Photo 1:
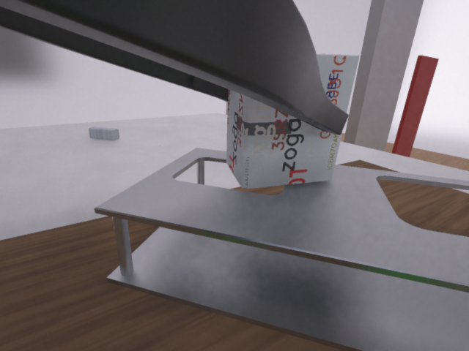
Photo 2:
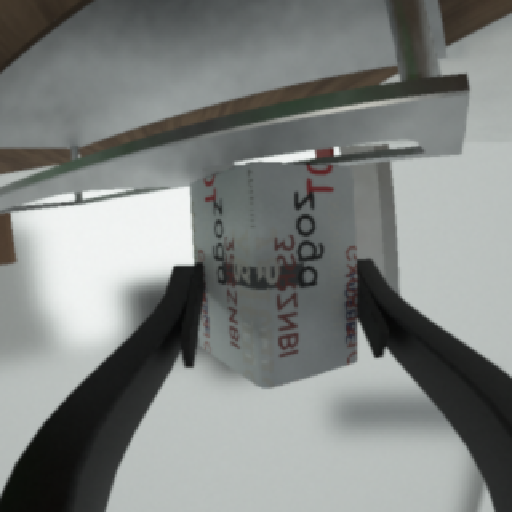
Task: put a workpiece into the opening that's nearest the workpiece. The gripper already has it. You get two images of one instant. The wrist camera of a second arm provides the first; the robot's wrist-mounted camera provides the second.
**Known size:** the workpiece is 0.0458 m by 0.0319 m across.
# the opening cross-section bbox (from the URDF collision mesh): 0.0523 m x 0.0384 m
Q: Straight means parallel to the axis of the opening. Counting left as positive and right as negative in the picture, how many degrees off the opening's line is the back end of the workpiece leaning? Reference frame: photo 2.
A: 2.7°
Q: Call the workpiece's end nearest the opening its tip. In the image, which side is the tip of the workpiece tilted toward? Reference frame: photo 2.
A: Right
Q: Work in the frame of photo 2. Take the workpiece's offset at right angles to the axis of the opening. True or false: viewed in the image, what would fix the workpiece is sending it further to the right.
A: True
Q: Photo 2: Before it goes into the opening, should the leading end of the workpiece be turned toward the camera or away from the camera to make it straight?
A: toward
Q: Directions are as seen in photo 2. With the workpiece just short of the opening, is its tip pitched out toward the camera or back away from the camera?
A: Back away from the camera
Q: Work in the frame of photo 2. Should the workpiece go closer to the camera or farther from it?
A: Closer
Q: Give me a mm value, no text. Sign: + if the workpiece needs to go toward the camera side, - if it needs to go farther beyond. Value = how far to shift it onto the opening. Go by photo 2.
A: 15
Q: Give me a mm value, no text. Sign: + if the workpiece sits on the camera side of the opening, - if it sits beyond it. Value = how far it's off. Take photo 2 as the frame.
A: -15
